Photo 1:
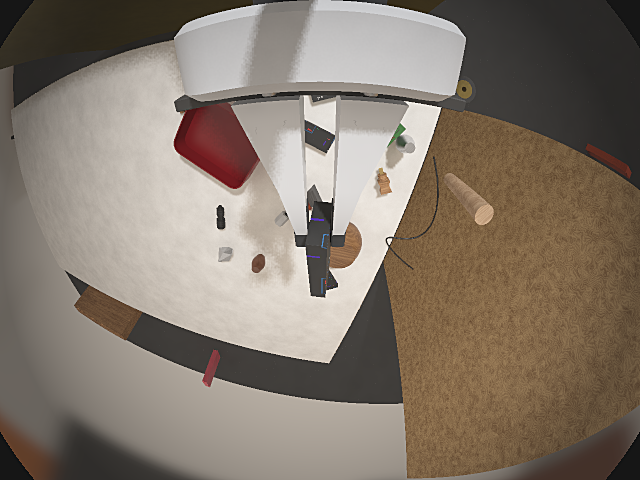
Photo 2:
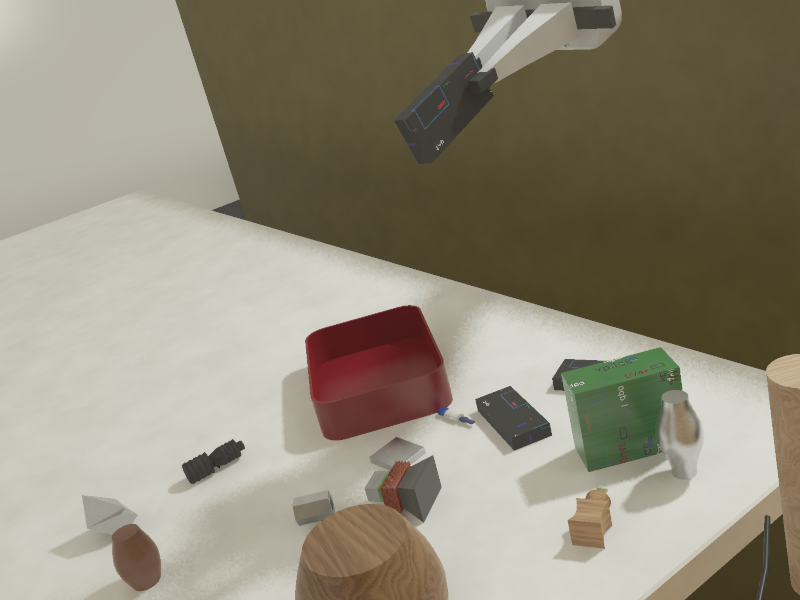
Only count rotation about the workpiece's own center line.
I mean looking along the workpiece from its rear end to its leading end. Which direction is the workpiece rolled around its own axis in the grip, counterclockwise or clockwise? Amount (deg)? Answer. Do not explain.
Clockwise, 8°
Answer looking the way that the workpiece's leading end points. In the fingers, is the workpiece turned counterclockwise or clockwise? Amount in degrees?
Clockwise, 8°
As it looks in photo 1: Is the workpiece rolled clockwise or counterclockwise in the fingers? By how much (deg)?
Clockwise, 8°
